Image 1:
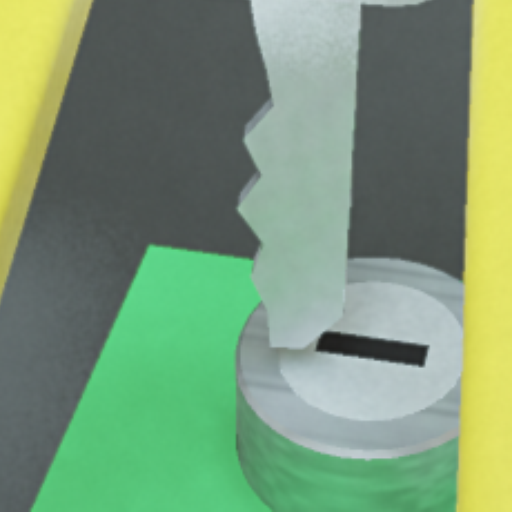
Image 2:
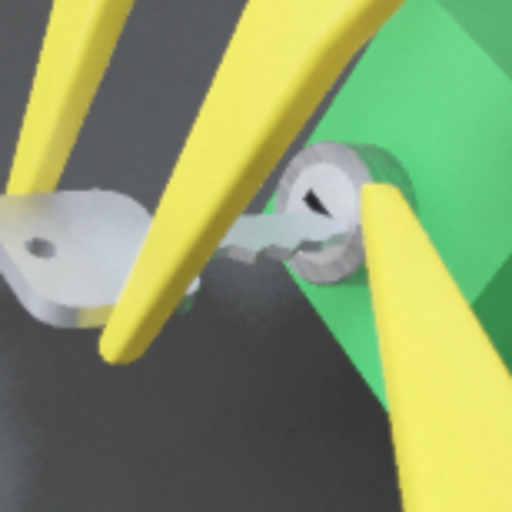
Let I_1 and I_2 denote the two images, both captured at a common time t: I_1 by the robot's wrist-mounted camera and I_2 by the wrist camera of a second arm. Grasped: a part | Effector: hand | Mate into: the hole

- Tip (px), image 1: (287, 339)
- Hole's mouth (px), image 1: (372, 348)
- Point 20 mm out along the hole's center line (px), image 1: (376, 132)
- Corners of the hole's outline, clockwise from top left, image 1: (321, 329), (429, 345), (424, 368), (314, 351)
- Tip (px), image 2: (342, 232)
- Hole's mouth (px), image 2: (321, 213)
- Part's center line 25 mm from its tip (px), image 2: (188, 245)
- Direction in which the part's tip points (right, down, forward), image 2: [0.81, -0.03, 0.59]
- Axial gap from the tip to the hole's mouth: 1.6 mm
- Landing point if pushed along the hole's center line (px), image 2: (350, 232)
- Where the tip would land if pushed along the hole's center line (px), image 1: (288, 355)

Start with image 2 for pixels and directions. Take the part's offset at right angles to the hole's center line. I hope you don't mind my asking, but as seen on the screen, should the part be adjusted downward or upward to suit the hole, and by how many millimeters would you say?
Upward, 2.5 mm

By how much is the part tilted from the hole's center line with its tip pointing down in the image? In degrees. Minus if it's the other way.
-5

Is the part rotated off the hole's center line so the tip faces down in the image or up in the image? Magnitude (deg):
Up, 5 deg

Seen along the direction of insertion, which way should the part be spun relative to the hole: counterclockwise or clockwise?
It should be spun clockwise.

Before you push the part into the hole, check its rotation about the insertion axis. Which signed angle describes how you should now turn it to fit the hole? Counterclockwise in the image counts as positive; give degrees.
-8°

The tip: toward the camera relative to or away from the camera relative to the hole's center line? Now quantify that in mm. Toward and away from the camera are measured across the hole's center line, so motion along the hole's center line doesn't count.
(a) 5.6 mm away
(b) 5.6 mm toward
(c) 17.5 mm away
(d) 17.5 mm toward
b

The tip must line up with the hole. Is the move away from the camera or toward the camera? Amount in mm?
Away, 5.6 mm

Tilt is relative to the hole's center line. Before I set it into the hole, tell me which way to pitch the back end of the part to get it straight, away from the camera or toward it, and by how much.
Toward the camera by 5°

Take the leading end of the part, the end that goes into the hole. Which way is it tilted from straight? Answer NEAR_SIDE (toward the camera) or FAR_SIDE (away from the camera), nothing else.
NEAR_SIDE

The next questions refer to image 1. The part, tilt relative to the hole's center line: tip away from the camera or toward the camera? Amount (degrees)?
Toward, 7 deg

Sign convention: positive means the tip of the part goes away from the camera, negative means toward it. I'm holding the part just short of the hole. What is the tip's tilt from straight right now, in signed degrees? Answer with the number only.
-7
